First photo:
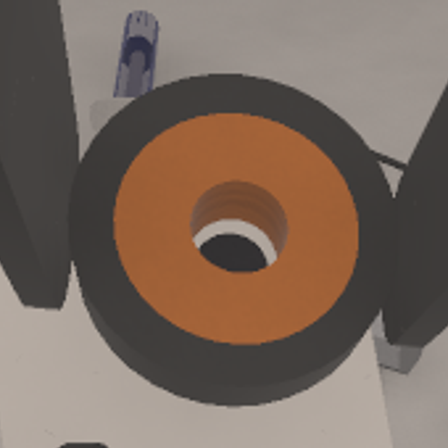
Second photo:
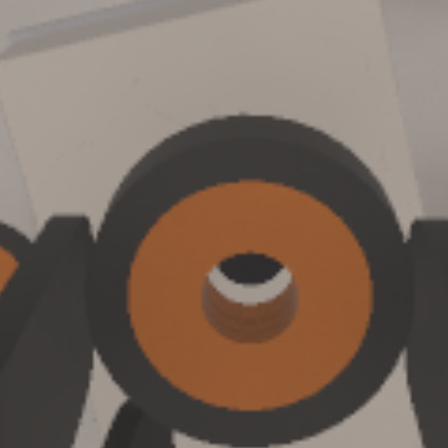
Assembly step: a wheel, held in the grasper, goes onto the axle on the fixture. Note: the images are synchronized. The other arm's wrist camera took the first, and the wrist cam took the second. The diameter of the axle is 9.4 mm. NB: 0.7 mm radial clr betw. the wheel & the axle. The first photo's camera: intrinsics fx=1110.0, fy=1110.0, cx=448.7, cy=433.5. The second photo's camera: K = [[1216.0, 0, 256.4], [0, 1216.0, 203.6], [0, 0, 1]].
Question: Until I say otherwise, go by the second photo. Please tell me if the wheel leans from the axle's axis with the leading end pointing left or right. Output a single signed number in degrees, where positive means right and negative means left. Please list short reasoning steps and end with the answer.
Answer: Leading end at (250, 261)
10 mm back along its center line: (250, 291)
If it were straight, that would be at (250, 291)
The difference has a component of 0.0 px left
At about 8.92 px/mm, that's 0.0 / 8.92 = 0.0 mm
Its rear end leans asin(0.0 / 10) = 0° that way
Answer: 0
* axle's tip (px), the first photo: (231, 268)
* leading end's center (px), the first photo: (232, 261)
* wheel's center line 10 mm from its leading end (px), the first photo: (238, 234)
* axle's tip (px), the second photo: (250, 249)
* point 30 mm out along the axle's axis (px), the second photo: (249, 346)
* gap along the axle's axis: 3.8 mm
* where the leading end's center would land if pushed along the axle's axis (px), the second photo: (250, 251)
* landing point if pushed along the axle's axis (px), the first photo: (230, 271)

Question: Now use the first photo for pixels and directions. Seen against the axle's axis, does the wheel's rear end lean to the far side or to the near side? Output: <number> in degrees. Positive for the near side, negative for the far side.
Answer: 0

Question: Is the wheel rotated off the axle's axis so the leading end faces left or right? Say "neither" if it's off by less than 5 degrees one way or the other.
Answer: neither
